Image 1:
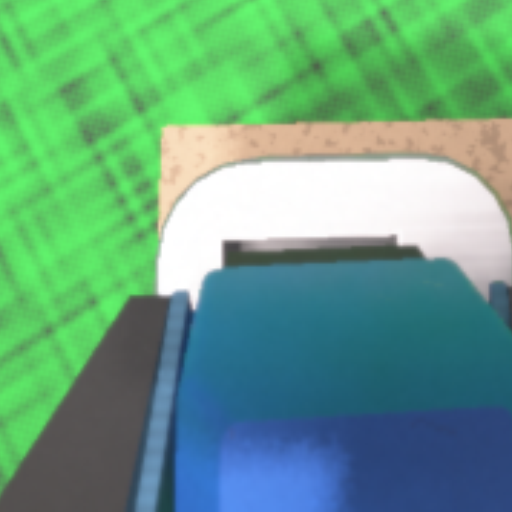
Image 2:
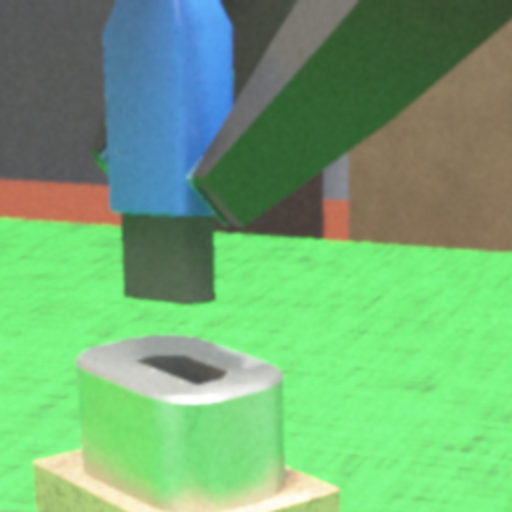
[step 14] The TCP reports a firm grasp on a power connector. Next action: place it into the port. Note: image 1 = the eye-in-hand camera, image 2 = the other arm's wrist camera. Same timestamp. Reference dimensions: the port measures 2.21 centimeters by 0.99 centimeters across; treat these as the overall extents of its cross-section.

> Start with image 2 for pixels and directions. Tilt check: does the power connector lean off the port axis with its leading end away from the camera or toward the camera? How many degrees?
Toward, 9 degrees

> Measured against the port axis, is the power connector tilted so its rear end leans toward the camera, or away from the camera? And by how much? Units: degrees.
Away, 9 degrees

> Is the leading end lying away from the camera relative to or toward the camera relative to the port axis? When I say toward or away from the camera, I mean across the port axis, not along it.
Away

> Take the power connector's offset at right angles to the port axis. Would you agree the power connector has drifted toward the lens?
No

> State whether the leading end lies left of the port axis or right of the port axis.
Left

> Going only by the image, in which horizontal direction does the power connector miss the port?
Leftward
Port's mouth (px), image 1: (310, 279)
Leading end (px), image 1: (323, 290)
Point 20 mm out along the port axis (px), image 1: (295, 302)
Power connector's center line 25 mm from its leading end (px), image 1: (338, 356)
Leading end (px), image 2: (173, 300)
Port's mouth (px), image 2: (185, 368)
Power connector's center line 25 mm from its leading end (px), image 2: (170, 166)
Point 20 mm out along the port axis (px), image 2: (180, 266)
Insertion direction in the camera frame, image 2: [0.02, 0.91, 0.42]
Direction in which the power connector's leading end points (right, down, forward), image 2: [0.01, 0.96, 0.27]
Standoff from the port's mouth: 0.0130 m
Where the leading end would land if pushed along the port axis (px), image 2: (176, 365)
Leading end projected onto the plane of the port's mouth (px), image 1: (330, 276)

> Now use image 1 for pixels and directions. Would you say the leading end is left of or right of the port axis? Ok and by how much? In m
Right, 0.0025 m

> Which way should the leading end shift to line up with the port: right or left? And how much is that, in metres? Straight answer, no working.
Left, 0.0025 m
